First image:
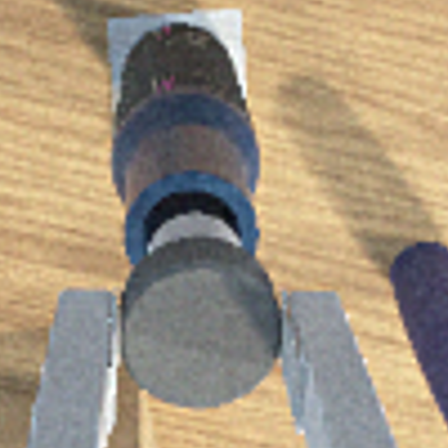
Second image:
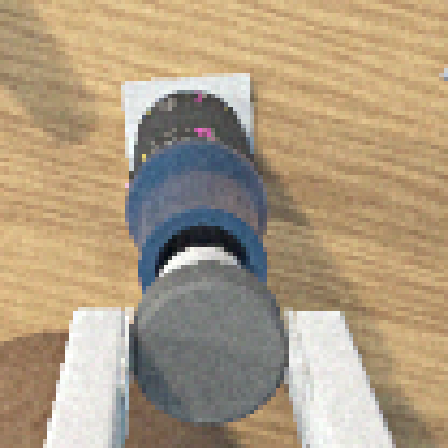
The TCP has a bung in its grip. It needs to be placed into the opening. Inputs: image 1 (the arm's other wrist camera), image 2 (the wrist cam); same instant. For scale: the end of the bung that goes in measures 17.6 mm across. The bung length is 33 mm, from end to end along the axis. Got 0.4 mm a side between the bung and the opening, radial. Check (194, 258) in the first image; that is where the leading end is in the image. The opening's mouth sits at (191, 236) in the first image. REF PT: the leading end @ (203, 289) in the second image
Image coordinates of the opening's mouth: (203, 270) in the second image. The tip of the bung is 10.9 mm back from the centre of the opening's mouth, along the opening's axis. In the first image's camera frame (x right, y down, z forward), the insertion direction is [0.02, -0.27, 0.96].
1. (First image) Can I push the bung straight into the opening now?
Yes. It's lined up and straight, so slide it straight in.
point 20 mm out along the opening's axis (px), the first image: (194, 279)
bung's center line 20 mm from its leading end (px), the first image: (198, 305)
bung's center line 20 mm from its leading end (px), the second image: (207, 328)
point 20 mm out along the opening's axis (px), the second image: (206, 305)
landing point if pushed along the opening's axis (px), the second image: (201, 271)
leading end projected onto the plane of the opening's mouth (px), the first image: (192, 235)
